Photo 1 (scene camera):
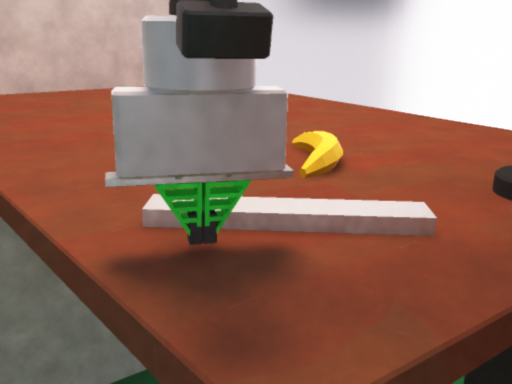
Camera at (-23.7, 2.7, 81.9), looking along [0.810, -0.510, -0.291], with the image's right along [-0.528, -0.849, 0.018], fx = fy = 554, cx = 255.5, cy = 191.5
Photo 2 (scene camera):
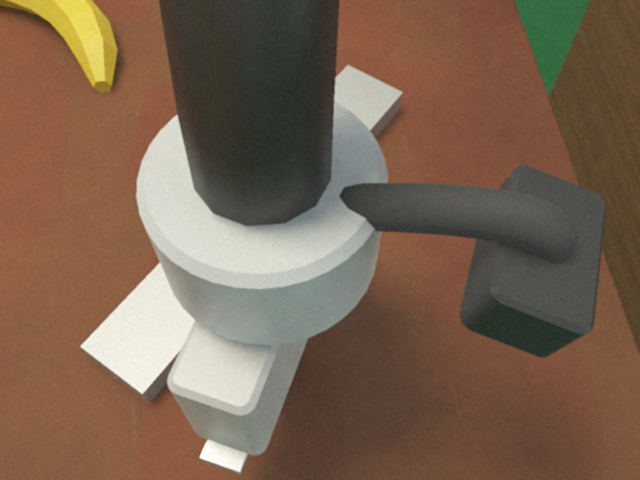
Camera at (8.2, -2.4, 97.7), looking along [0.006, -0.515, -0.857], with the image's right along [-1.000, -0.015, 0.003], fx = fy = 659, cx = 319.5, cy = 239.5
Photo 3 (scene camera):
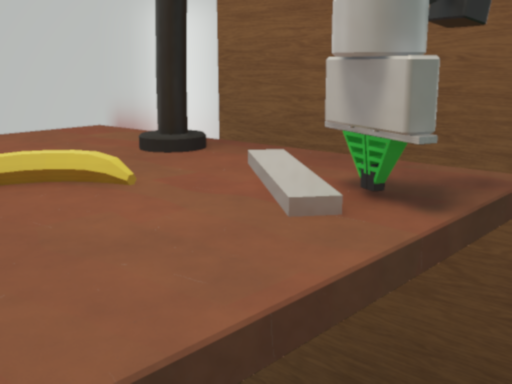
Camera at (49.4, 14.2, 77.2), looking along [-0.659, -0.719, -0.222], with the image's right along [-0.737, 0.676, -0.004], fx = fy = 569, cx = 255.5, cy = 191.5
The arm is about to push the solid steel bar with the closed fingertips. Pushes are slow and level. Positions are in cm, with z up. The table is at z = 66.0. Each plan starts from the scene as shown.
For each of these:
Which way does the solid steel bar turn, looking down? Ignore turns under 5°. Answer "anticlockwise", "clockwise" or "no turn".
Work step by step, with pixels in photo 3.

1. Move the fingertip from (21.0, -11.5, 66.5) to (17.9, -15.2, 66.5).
Center of mass: (285, 175)
Path: (307, 219) to (298, 202)
Looking along the push, its line passes 0.1 cm right of the center of mass.
That leaves almost no lever to turn it.
Answer: no turn

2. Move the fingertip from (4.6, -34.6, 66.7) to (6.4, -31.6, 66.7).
Center of mass: (285, 175)
Path: (256, 153) to (262, 158)
The line of the push goes through the center of mass.
That leaves almost no lever to turn it.
Answer: no turn

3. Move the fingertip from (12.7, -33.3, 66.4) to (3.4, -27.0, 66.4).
Center of mass: (285, 175)
Path: (208, 166) to (310, 163)
Looking along the push, its line passes 8.2 cm left of the center of mass.
Pushing on the left turns it clockwise.
Answer: clockwise

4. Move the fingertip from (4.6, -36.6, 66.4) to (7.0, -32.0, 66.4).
Center of mass: (285, 175)
Path: (244, 154) to (256, 161)
Looking along the push, its line passes 0.1 cm right of the center of mass.
That leaves almost no lever to turn it.
Answer: no turn

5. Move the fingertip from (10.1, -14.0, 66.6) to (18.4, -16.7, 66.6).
Center of mass: (285, 175)
Path: (372, 188) to (280, 199)
Looking along the push, its line passes 7.8 cm left of the center of mass.
Pushing on the left turns it clockwise.
Answer: clockwise

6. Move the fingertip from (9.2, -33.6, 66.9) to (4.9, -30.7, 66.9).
Center of mass: (285, 175)
Path: (232, 157) to (277, 156)
Looking along the push, its line passes 10.4 cm left of the center of mass.
Pushing on the left turns it clockwise.
Answer: clockwise

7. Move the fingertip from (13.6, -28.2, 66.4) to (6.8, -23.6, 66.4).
Center of mass: (285, 175)
Path: (232, 173) to (313, 171)
Looking along the push, its line passes 3.4 cm left of the center of mass.
Pushing on the left turns it clockwise.
Answer: clockwise

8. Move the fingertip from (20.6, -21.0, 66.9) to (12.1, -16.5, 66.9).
Center of mass: (285, 175)
Path: (225, 191) to (334, 185)
Looking along the push, its line passes 5.7 cm right of the center of mass.
Pushing on the right turns it counterclockwise.
Answer: anticlockwise
